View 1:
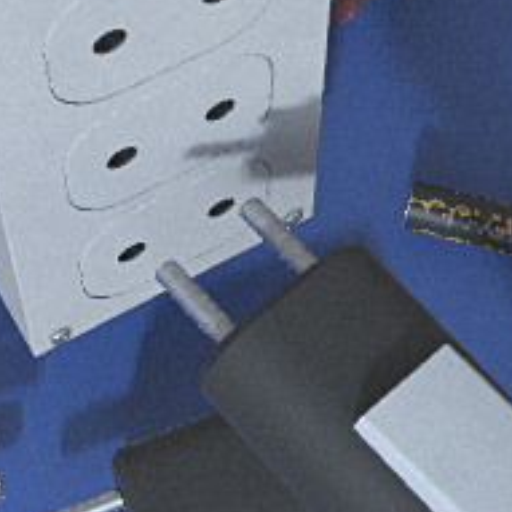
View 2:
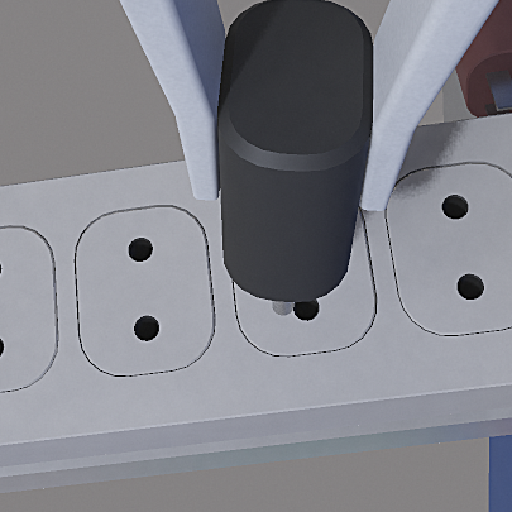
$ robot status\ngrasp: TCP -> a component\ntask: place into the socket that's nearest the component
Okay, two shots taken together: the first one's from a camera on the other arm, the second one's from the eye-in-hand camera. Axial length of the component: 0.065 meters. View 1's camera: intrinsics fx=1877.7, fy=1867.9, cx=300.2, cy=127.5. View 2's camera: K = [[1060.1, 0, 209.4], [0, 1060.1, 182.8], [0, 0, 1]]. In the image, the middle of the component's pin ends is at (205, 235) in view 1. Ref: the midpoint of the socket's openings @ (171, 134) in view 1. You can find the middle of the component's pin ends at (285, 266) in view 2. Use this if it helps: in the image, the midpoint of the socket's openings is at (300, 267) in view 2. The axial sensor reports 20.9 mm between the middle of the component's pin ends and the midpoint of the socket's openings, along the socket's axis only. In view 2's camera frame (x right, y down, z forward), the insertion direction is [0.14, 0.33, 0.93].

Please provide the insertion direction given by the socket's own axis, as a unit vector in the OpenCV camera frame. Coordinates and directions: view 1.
[-0.51, -0.76, 0.41]

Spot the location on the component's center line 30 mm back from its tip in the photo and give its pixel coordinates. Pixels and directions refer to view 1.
(330, 367)

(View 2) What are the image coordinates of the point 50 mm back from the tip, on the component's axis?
(294, 126)

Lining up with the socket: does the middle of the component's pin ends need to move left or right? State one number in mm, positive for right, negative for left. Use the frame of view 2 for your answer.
2.3

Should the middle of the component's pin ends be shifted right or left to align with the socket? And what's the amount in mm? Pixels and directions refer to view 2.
Right, 2.3 mm

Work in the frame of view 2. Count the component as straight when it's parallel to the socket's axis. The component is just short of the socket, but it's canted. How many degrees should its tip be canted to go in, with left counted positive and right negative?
-6°

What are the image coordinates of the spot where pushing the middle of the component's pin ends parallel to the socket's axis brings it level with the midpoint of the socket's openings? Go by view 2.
(291, 290)

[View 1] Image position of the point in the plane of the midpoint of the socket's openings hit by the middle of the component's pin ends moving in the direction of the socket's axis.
(145, 138)

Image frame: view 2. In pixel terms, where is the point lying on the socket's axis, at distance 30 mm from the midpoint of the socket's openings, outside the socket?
(292, 229)

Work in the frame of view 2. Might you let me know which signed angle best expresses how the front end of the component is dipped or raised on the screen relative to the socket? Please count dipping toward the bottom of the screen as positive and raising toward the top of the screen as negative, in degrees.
+14°

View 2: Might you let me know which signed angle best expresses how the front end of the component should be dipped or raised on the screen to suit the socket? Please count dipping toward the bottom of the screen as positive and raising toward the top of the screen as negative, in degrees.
-14°

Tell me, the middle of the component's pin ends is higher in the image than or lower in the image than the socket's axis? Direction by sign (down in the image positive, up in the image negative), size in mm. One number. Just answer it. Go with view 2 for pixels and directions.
5.2

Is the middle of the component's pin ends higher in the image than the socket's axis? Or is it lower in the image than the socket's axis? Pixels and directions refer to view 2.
Lower

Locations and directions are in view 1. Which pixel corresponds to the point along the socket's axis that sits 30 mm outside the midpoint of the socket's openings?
(259, 272)

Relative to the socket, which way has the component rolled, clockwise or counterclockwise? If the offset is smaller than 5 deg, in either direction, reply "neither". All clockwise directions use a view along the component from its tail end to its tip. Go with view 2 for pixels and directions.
Clockwise

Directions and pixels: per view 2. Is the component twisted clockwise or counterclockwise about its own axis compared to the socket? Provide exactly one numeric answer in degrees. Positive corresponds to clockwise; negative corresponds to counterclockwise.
10

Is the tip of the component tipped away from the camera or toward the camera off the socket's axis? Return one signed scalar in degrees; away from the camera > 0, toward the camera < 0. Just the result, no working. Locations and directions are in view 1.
-10

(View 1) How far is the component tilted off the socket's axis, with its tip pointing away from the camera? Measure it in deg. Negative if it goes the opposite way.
-10

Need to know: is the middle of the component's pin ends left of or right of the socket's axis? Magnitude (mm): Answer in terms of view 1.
Left, 4.2 mm
